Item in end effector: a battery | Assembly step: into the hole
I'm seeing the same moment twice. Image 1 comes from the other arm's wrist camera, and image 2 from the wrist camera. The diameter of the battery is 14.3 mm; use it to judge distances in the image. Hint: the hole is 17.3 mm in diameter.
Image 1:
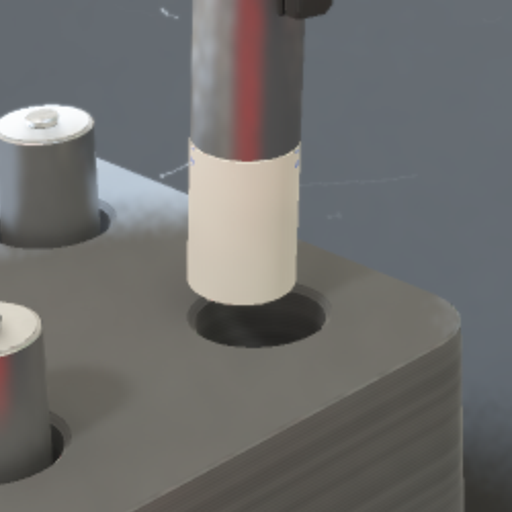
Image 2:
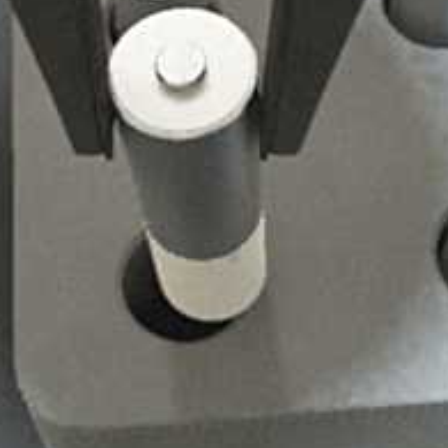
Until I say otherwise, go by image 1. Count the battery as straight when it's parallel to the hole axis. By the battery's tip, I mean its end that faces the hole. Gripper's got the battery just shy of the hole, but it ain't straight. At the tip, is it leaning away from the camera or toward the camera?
Away
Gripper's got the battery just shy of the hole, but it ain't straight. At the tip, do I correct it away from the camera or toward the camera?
Toward
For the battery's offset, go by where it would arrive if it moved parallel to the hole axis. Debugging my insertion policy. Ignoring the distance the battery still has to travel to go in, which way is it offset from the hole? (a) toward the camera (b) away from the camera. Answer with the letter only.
b
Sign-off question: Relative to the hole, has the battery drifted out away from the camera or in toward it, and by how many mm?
Out away from the camera, 3.0 mm
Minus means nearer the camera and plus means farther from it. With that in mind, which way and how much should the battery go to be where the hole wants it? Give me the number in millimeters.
-3.0 mm
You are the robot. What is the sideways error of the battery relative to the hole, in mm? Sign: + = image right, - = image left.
-2.2 mm
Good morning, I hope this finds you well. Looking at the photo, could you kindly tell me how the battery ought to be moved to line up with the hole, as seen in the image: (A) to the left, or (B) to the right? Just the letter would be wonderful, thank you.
B
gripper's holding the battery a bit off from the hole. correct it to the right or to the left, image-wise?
to the right
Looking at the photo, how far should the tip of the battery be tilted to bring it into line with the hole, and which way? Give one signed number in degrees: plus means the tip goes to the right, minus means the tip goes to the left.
3.7°
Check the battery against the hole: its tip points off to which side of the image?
Left
